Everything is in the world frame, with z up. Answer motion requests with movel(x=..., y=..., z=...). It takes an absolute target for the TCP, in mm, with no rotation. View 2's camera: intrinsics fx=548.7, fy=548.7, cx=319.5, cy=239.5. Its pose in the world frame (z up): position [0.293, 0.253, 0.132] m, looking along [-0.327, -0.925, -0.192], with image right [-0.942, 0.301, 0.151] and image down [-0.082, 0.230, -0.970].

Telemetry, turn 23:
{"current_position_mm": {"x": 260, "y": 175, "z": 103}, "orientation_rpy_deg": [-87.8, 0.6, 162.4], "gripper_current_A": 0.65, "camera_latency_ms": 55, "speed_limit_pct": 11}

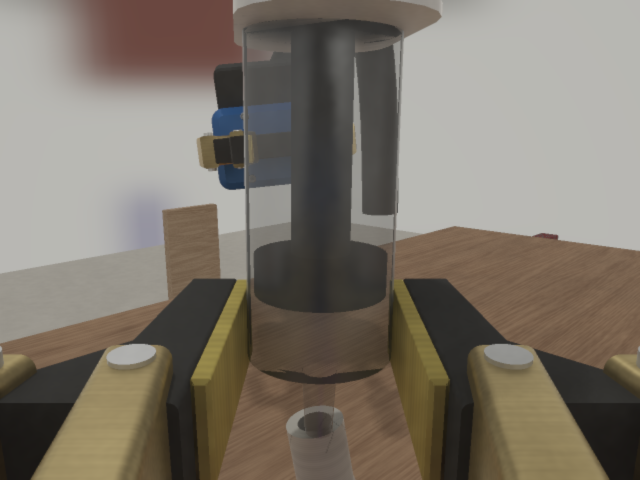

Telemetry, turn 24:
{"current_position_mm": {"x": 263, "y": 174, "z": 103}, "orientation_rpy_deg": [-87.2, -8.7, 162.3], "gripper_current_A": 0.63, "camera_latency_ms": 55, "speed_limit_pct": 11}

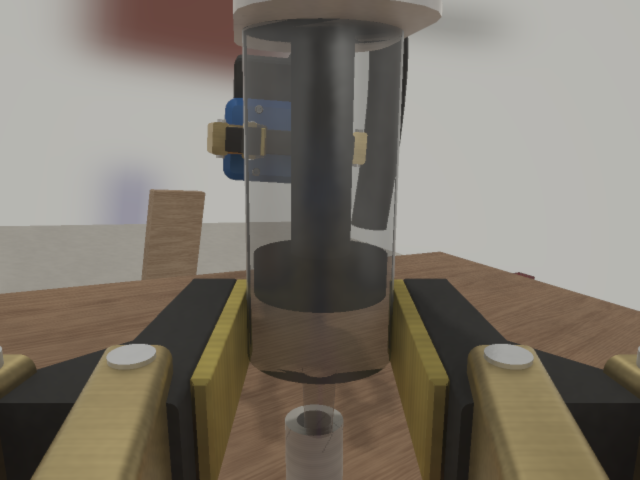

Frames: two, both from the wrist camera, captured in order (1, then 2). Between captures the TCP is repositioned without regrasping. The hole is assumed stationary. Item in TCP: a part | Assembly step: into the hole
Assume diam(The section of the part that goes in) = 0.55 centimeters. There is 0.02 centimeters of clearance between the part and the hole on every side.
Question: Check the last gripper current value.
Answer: 0.63 A
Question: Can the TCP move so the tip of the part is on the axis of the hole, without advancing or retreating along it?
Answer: movel(x=263, y=170, z=103)
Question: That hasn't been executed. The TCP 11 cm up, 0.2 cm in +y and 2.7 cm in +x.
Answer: movel(x=290, y=176, z=213)
